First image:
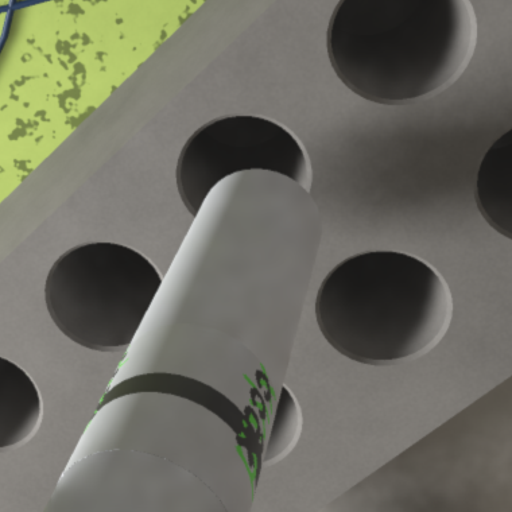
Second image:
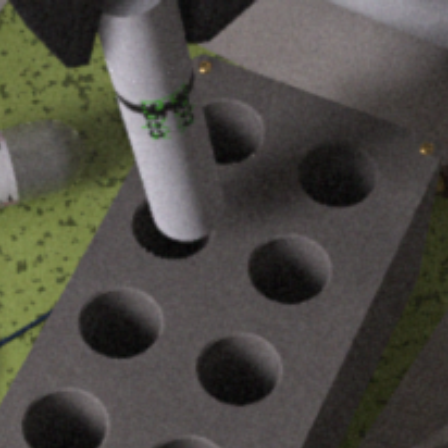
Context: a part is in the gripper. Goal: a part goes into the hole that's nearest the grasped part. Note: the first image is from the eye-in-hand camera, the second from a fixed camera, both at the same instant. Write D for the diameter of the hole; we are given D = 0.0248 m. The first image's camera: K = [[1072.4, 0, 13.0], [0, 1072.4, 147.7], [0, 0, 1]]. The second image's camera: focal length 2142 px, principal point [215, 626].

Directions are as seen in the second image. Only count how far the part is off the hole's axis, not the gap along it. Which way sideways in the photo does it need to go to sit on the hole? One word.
left
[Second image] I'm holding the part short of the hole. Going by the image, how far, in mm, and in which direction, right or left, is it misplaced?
4.8 mm, right
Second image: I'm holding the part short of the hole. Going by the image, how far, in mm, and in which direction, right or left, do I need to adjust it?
4.8 mm, left
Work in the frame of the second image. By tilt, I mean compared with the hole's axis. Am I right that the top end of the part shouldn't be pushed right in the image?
No
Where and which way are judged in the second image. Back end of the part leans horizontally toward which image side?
Left
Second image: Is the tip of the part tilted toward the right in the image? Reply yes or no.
yes
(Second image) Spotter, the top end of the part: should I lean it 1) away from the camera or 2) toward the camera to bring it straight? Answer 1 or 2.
1
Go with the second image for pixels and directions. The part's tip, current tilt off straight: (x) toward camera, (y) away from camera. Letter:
y
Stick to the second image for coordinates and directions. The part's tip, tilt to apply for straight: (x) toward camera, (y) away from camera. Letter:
x
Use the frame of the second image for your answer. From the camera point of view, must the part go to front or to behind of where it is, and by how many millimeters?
To behind, 2.9 mm
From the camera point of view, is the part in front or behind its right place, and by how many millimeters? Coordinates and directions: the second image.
In front, 2.9 mm
